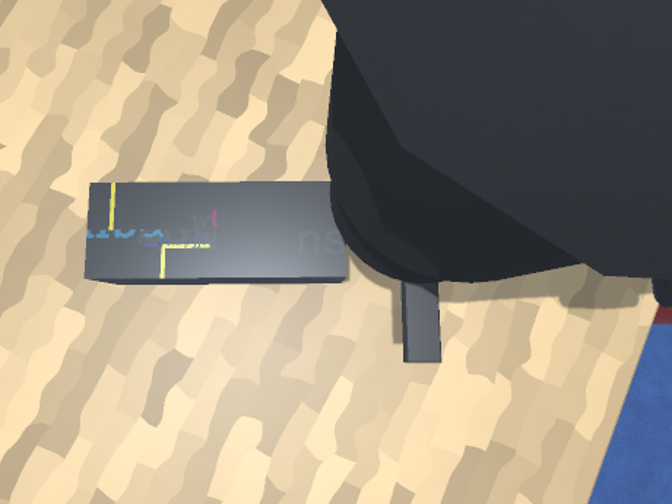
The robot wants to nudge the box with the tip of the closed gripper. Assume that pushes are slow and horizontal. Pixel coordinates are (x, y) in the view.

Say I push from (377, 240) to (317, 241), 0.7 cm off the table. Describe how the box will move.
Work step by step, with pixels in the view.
In the view, it goes mostly left.
The center of mass is at (224, 236). Projected to the push's height, it's at (228, 241).
The push's line passes through the center of mass.
Pushing left, through the center of mass, slides it with almost no turn.
Answer: It slides along with almost no turn.
